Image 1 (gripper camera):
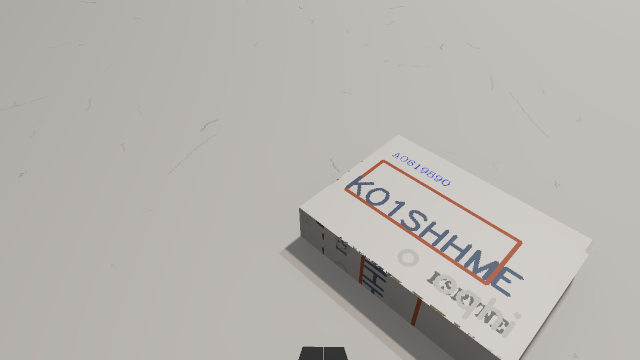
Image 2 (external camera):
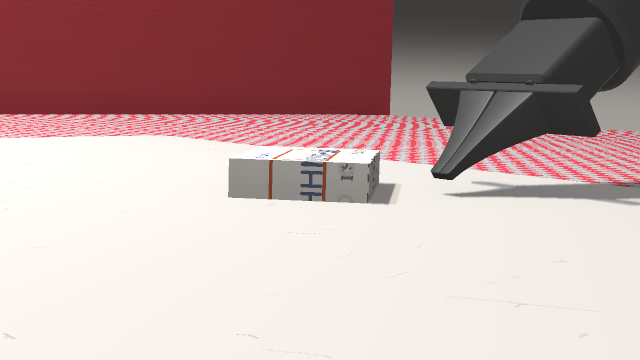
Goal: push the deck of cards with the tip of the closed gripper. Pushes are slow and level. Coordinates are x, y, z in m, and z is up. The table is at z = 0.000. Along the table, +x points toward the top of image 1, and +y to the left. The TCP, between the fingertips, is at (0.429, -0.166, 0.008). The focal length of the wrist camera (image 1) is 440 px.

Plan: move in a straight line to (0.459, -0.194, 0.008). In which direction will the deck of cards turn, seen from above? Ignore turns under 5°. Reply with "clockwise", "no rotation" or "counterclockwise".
no rotation

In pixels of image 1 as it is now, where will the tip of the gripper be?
(408, 263)

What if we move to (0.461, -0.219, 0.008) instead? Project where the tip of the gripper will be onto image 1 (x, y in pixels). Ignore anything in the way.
(480, 258)

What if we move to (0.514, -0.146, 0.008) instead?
(276, 156)

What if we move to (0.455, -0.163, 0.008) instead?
(313, 274)

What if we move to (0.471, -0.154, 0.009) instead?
(291, 234)
